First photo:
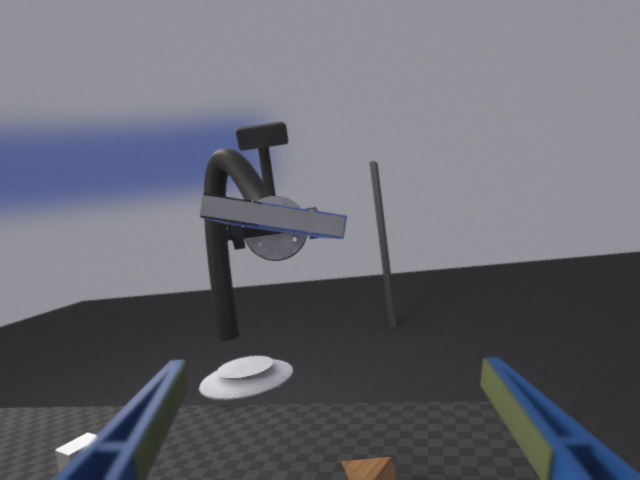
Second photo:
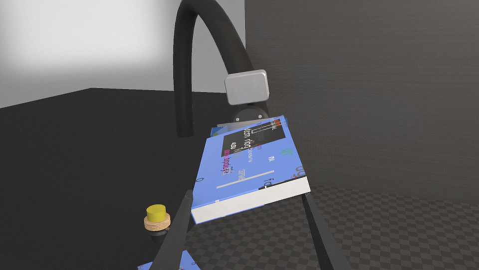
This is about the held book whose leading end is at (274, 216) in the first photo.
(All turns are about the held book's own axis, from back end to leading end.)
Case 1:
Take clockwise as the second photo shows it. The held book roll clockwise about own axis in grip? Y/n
no
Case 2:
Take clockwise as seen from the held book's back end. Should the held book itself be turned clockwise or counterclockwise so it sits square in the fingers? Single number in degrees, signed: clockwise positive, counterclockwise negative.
+16
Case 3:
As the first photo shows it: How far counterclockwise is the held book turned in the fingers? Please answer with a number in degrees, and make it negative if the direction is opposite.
-16
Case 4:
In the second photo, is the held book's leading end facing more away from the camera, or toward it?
away
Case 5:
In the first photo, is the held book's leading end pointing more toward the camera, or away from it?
toward
